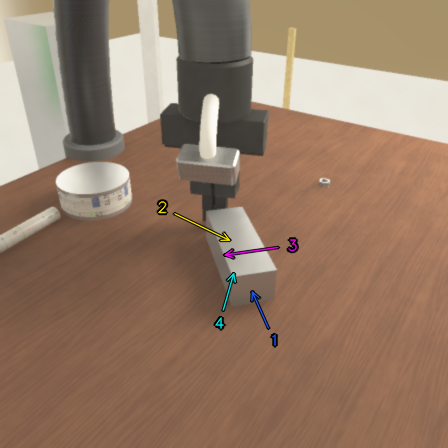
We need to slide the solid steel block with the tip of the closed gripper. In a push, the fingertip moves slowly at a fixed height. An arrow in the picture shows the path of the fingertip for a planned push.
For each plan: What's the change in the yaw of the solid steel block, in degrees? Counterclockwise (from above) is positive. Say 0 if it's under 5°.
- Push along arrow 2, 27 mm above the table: -26
